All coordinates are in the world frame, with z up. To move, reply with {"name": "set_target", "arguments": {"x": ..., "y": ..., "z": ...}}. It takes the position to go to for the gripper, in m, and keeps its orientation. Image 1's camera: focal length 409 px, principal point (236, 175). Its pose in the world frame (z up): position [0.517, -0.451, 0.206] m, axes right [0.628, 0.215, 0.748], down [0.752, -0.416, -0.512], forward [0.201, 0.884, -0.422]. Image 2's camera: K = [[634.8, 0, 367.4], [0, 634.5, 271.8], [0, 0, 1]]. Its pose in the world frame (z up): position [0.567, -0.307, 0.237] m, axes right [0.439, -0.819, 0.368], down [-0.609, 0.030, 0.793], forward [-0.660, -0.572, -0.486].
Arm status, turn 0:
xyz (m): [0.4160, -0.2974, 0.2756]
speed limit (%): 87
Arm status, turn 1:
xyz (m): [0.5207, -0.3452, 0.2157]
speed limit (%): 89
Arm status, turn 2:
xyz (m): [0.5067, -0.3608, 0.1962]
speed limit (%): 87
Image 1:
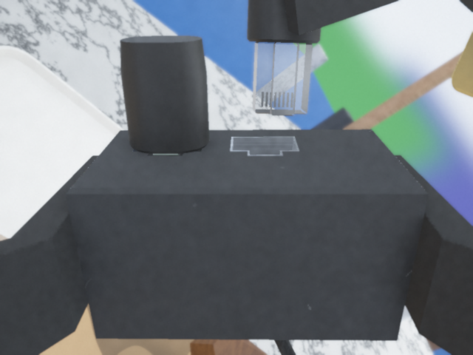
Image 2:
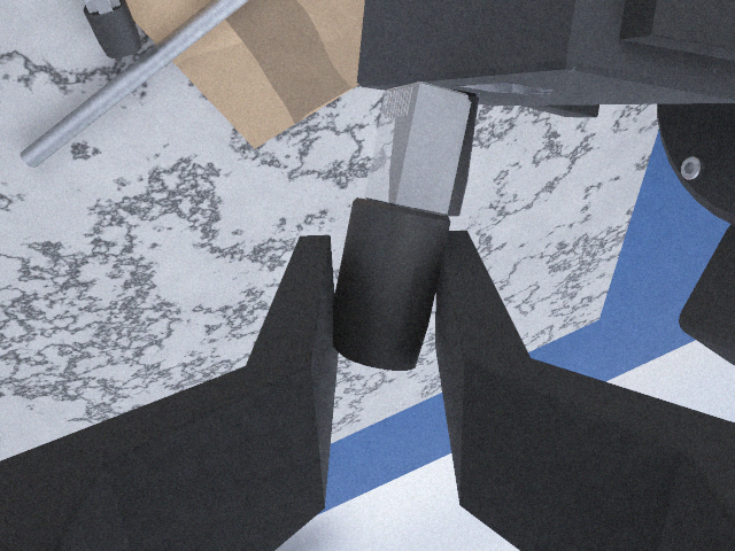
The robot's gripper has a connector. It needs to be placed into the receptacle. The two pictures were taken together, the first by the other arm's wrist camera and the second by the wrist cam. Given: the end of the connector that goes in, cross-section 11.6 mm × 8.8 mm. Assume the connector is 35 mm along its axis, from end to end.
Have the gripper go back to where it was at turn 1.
{"name": "set_target", "arguments": {"x": 0.5207, "y": -0.3452, "z": 0.2157}}
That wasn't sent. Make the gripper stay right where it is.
{"name": "set_target", "arguments": {"x": 0.5067, "y": -0.3608, "z": 0.1962}}
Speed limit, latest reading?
87%
